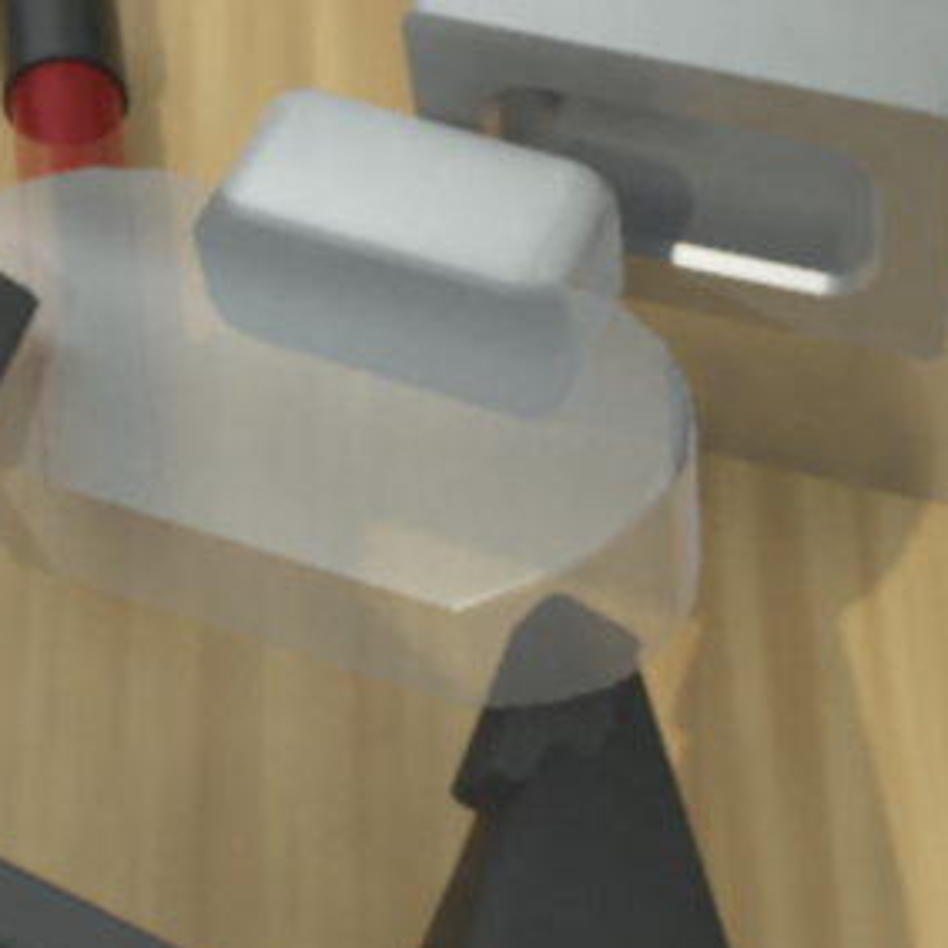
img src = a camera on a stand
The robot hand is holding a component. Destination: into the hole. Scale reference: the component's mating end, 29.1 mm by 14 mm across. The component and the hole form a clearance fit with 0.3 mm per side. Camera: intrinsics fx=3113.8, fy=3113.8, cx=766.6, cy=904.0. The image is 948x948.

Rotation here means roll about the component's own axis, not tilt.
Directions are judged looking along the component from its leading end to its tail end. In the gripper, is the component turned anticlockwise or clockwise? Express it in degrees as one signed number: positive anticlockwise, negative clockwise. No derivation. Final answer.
-31
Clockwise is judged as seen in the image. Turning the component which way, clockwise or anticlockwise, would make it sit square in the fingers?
Clockwise
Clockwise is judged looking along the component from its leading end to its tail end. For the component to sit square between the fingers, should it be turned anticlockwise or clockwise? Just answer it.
Anticlockwise
